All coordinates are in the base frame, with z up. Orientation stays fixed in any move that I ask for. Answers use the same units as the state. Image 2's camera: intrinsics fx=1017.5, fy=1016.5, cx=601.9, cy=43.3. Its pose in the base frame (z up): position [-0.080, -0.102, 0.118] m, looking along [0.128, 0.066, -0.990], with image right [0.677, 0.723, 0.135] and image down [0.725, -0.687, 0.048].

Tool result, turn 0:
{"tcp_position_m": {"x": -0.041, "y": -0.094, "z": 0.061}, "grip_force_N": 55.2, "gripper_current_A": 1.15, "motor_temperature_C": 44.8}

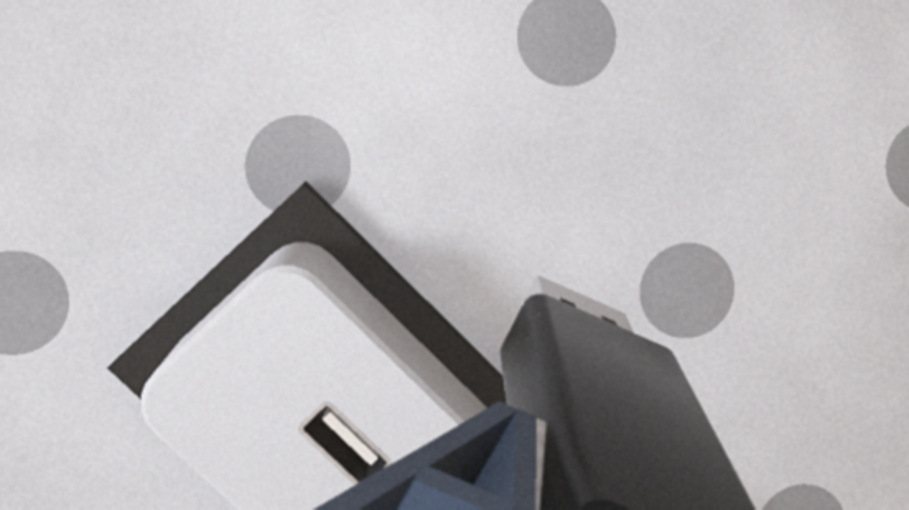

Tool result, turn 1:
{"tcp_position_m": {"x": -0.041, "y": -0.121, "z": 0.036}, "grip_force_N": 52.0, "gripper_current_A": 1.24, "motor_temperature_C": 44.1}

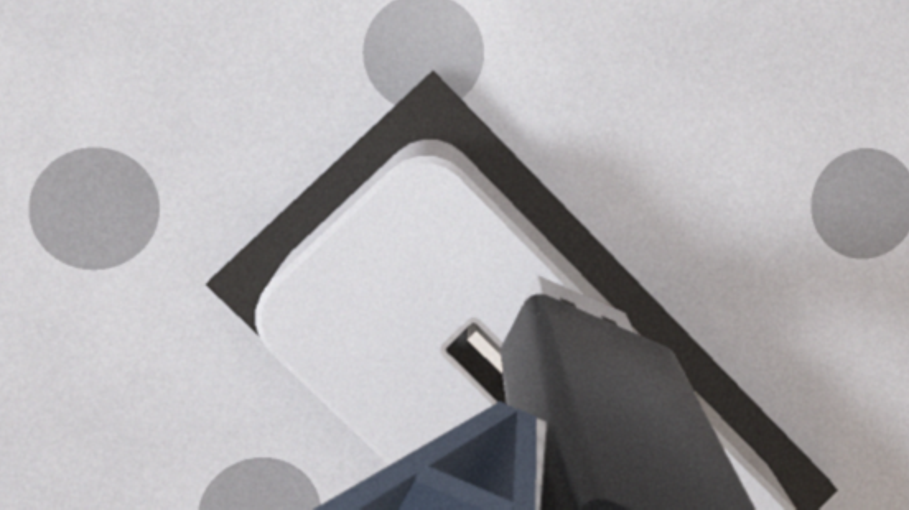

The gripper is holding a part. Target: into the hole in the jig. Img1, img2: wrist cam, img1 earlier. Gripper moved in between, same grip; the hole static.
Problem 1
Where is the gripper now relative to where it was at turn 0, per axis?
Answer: {"x": 0.000, "y": -0.027, "z": -0.025}
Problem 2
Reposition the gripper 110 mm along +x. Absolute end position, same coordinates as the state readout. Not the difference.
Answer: {"x": 0.069, "y": -0.121, "z": 0.036}
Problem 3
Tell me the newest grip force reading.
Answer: 52.0 N
